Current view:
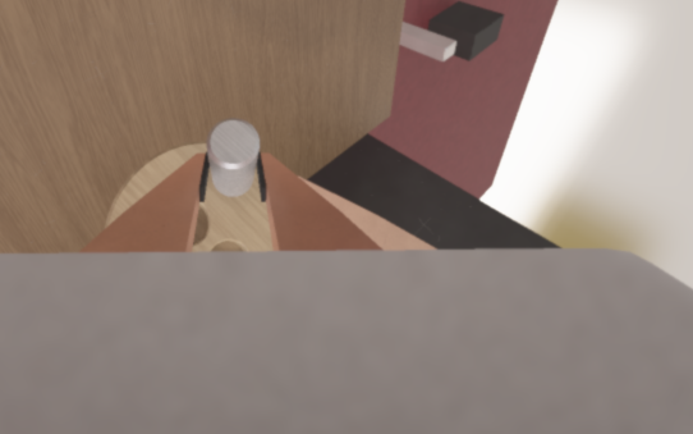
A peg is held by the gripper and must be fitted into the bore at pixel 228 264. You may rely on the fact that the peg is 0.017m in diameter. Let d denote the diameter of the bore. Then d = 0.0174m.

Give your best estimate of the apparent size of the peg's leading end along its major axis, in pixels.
35 px
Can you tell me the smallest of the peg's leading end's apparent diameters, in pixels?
34 px
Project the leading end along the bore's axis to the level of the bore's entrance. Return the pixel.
[231, 177]
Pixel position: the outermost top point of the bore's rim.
[229, 240]
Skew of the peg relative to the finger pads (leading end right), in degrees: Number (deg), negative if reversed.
0
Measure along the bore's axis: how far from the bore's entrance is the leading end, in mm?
Can't tell exactly when looking along the axis: probably 0 to 7 mm. A look from the side would settle it.
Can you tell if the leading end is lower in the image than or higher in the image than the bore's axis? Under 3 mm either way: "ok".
higher
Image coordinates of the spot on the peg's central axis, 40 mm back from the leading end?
[233, 147]
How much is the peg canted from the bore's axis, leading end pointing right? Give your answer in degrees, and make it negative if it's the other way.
8
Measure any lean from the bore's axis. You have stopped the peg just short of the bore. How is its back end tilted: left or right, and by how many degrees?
Left, 8°
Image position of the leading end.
[232, 176]
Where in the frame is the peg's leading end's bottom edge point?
[232, 194]
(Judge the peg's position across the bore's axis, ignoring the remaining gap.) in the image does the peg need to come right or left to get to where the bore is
left
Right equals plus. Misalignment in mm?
1 mm
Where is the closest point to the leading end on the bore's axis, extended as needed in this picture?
[229, 264]
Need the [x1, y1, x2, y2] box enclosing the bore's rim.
[206, 240, 250, 288]
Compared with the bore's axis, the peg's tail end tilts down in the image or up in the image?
up
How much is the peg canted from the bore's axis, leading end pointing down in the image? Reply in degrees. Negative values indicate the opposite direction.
6
